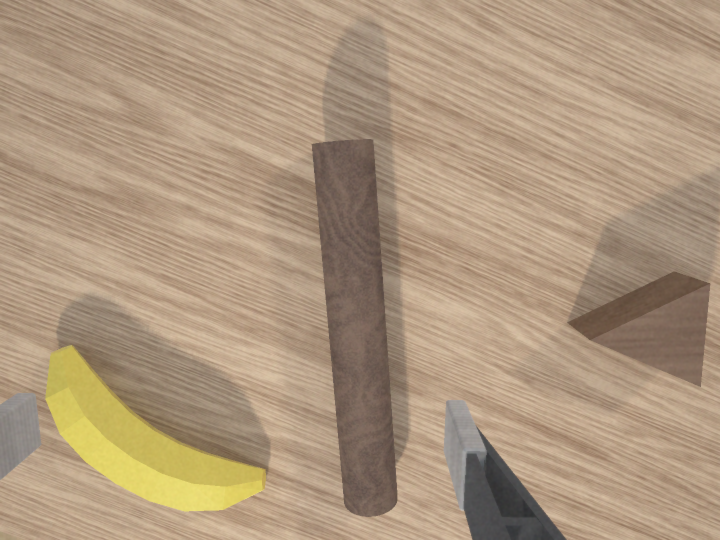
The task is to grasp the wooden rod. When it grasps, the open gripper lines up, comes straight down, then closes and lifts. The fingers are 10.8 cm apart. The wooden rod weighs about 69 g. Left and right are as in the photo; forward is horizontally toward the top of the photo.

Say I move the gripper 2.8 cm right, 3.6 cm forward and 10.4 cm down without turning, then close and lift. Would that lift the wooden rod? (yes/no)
no

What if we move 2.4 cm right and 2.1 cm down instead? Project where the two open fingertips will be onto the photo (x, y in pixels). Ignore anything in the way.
(159, 386) and (511, 392)

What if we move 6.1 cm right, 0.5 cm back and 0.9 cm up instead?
(260, 456) and (693, 464)
